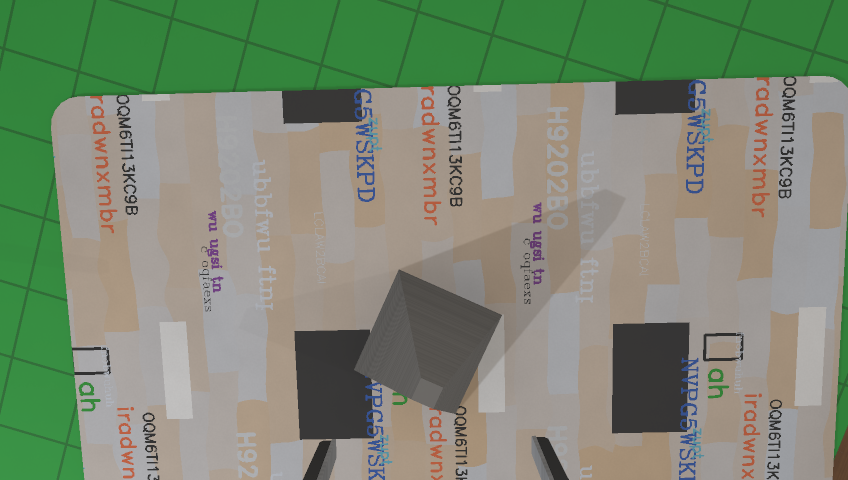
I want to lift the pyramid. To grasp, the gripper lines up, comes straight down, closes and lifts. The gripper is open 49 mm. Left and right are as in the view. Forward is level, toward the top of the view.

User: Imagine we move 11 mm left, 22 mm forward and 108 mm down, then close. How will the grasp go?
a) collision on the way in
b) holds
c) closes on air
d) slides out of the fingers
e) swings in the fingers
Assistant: c
